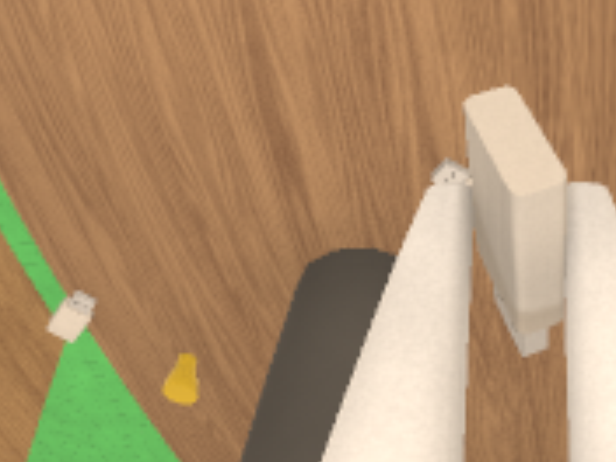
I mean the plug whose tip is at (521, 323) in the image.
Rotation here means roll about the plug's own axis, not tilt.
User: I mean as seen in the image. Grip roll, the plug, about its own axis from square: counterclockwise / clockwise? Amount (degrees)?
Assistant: 23° counterclockwise

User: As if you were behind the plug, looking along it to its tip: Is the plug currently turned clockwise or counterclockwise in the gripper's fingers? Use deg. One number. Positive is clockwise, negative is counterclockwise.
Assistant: -23
